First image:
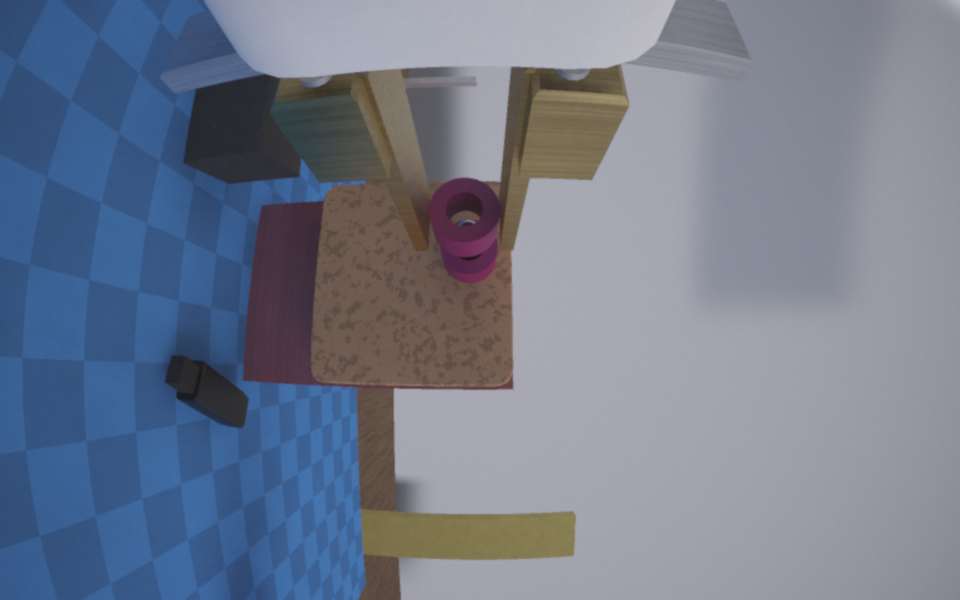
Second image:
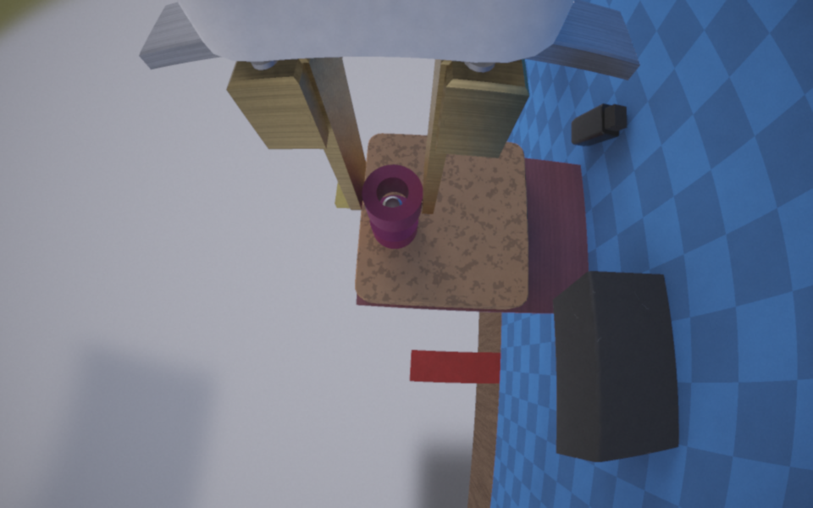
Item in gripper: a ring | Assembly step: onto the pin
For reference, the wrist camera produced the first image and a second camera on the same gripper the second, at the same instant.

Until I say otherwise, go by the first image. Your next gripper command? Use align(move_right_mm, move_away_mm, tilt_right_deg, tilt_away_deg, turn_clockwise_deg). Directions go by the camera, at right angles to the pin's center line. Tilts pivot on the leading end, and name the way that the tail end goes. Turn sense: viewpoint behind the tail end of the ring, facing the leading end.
align(0.7, -0.8, 0, 0, 0)
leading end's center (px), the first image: (465, 226)
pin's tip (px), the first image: (467, 229)
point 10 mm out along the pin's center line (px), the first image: (466, 218)
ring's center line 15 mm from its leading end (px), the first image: (464, 209)
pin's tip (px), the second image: (392, 204)
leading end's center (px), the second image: (394, 205)
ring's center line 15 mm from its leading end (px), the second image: (392, 192)
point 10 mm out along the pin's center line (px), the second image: (391, 196)
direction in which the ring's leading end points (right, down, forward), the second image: [0.00, 0.20, 0.98]
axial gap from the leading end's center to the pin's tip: 1.0 mm
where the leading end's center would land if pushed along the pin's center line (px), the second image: (394, 206)
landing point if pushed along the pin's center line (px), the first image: (465, 227)
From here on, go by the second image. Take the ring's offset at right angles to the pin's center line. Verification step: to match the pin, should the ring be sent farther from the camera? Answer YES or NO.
YES
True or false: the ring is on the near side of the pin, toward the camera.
True
